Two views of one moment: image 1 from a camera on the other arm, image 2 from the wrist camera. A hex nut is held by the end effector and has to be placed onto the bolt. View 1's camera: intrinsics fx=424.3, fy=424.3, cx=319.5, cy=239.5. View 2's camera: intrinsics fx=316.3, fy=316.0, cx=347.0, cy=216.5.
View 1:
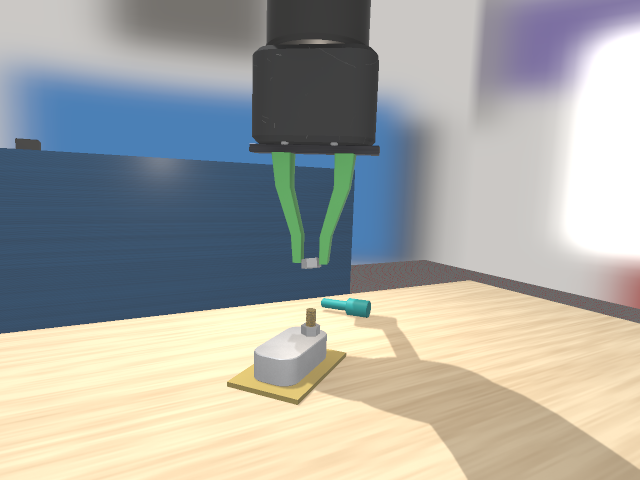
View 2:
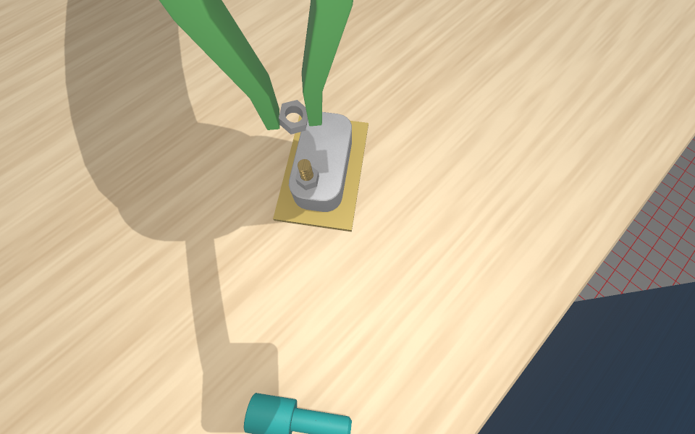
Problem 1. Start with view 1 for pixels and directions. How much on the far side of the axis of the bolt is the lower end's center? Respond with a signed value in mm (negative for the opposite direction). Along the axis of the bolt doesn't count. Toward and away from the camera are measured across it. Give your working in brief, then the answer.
View 1: lower end at (311, 267), bolt at (311, 309)
View 2: lower end at (293, 120), bolt at (304, 164)
Let g be the gap along the axis, d the offset away from view 1's camera, and s the offset to the right in view 1
s ≈ -0.7 mm
In view 1 it looks 30.6 mm out along the axis: 0.96 g + 0.28 d = 30.6
In view 2 it looks 21.4 mm out along the axis: 0.52 g - 0.85 d = 21.4
Solving: g = 33.3 mm, d = -4.8 mm
=> -4.8

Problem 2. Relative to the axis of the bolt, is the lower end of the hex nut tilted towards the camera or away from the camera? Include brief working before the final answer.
If it were straight, the hex nut would be seen about 79° from end-on
It's seen about 93° from end-on
Its top leans 93 - 79 = 14° away from the camera, so its lower end points towards the camera
=> towards

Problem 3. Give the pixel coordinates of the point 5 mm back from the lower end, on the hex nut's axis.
(310, 261)

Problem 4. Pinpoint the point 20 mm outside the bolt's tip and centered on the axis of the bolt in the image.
(312, 283)

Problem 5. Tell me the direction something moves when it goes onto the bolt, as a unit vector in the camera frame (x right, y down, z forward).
[-0.03, 0.99, 0.12]

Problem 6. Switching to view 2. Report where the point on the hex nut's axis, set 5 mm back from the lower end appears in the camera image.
(294, 115)

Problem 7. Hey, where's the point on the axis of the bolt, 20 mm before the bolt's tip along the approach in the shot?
(298, 144)

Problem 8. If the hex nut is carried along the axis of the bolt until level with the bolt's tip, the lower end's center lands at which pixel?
(303, 157)

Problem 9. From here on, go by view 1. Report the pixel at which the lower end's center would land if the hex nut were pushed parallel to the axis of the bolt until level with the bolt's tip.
(310, 311)

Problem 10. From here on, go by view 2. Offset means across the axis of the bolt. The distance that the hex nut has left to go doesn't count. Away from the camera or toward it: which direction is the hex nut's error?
Away from the camera.

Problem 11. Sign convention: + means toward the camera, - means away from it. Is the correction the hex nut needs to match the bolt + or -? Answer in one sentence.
The correction is +.

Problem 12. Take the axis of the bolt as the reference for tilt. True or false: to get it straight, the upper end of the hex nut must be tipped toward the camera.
False
